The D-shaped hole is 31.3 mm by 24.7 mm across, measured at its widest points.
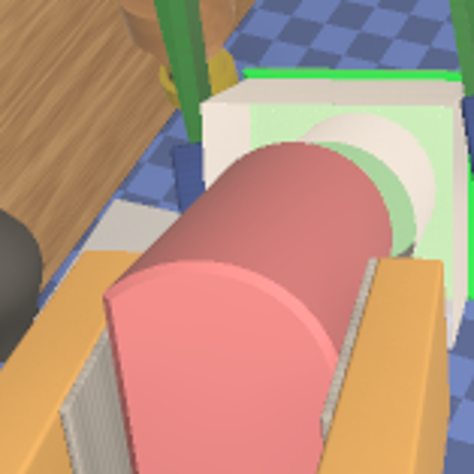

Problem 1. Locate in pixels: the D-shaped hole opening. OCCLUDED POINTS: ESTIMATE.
(329, 228)
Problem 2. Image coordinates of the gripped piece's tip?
(296, 236)
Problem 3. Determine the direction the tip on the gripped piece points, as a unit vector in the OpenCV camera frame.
[-0.02, -0.26, 0.97]
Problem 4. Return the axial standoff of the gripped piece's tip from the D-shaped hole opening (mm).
29 mm
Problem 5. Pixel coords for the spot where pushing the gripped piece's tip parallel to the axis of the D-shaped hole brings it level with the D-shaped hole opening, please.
(326, 201)
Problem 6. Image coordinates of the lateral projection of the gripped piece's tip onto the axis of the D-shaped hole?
(300, 266)
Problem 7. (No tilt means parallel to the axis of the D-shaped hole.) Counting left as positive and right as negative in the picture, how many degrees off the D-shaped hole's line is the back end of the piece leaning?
-3°
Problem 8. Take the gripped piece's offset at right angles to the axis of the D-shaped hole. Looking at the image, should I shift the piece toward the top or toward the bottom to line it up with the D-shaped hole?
Shift it toward the bottom of the image.
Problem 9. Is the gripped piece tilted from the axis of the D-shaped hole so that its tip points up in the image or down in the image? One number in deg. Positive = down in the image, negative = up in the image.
0
